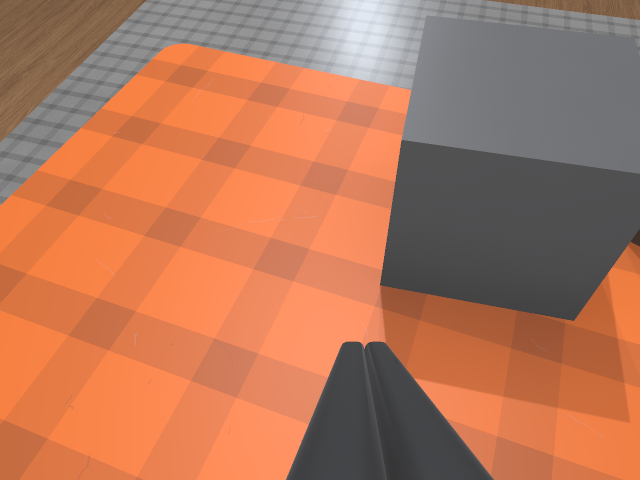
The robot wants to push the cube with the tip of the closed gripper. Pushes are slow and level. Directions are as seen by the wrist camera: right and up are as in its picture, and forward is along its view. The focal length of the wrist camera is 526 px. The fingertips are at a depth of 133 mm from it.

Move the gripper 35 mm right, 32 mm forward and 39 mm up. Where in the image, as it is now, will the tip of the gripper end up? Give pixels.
[466, 223]

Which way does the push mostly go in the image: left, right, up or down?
up

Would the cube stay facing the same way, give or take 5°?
Yes.

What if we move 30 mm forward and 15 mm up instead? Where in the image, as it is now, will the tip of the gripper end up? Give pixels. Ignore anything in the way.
[355, 298]

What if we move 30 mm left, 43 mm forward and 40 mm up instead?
[262, 218]
